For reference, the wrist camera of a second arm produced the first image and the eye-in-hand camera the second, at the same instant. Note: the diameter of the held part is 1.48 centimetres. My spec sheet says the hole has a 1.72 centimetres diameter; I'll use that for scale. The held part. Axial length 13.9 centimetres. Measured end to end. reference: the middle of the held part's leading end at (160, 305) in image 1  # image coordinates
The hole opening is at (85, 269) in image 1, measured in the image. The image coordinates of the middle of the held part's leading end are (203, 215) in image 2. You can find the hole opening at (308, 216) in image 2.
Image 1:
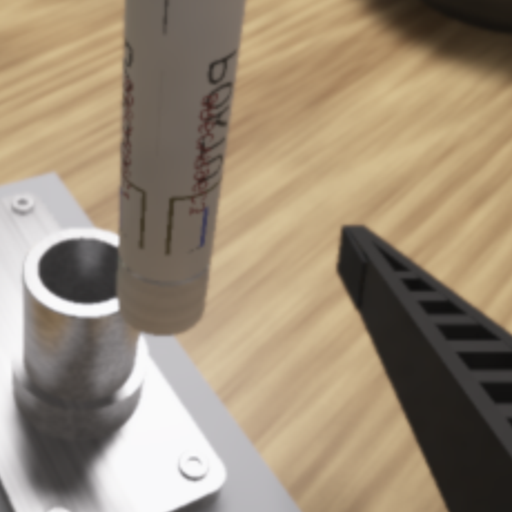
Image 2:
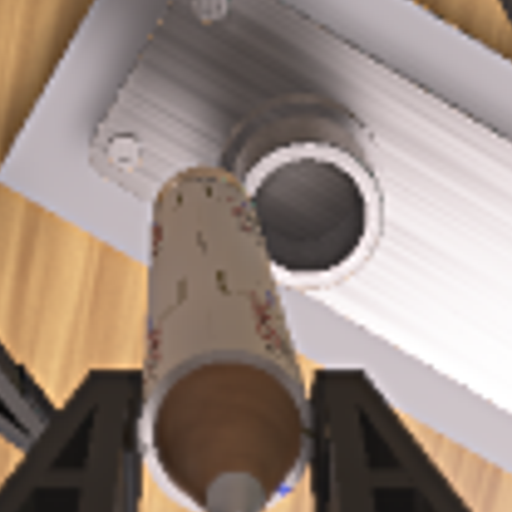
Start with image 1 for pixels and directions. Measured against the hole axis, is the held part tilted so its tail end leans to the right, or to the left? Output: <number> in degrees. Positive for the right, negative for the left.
-3

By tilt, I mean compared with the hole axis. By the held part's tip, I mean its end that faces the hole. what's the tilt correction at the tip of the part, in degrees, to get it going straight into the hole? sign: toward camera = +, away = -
+2°

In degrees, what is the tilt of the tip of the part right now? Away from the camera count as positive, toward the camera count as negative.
+2°

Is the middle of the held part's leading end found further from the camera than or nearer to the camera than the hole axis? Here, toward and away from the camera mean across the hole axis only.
nearer

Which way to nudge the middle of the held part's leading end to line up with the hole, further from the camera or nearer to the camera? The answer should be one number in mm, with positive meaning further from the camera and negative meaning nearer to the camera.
7.2
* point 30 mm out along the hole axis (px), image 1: (95, 128)
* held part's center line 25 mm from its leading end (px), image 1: (169, 193)
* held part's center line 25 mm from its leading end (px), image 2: (206, 246)
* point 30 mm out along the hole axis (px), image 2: (317, 266)
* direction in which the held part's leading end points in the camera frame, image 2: [-0.04, -0.23, 0.97]
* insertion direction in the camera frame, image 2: [0.00, -0.29, 0.96]
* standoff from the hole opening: 0.6 mm
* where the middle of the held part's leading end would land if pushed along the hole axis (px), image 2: (203, 214)
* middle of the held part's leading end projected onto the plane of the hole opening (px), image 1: (160, 308)
